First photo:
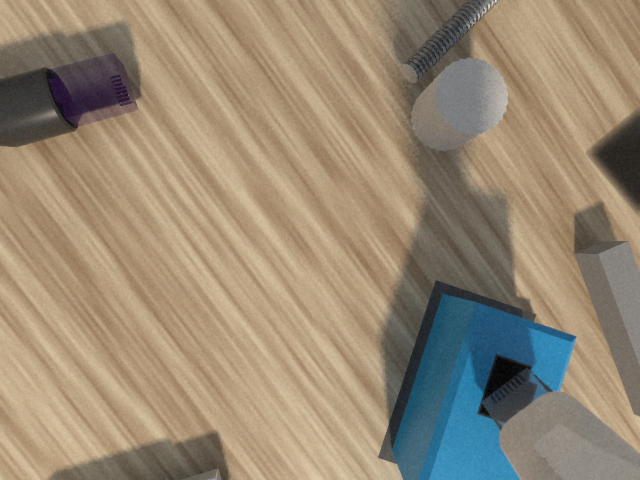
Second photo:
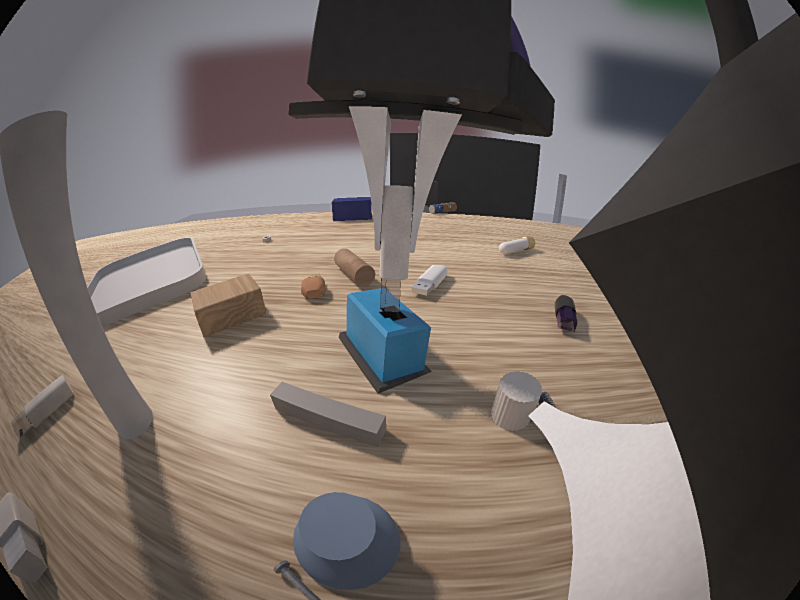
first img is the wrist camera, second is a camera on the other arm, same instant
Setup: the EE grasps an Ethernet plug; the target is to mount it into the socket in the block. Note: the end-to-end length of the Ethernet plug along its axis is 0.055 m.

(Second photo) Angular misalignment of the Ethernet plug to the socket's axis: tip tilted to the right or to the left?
right

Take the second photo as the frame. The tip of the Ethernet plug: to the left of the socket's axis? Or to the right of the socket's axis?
left

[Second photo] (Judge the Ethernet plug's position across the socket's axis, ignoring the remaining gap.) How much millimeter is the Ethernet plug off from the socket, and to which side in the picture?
0.8 mm to the left

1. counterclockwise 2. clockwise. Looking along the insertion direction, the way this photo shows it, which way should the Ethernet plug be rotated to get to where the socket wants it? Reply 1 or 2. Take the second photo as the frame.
1

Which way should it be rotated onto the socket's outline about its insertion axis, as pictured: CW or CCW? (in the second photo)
CCW

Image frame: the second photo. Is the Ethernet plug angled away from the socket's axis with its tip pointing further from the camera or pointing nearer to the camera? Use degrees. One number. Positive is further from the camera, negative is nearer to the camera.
-8

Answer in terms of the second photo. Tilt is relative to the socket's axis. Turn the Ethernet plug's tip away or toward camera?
away

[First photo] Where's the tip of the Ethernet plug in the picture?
(513, 396)

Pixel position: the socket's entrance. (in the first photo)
(504, 389)

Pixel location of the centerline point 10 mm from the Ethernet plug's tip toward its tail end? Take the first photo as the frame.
(534, 420)

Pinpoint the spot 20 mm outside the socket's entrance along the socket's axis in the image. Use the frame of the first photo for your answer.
(557, 425)

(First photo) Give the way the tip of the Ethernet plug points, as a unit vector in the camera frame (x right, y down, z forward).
[0.06, -0.08, 0.99]

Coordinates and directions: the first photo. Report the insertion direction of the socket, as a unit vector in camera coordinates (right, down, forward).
[-0.02, 0.04, 1.00]

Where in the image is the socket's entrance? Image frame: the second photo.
(393, 312)

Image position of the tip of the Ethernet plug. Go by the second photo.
(392, 307)

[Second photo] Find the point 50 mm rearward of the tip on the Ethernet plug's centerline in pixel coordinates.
(398, 197)

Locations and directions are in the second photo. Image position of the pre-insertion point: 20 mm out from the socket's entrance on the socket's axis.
(397, 273)

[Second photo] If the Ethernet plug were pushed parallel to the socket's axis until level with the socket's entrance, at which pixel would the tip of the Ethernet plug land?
(391, 312)

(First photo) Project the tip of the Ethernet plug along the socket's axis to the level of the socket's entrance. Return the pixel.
(507, 392)
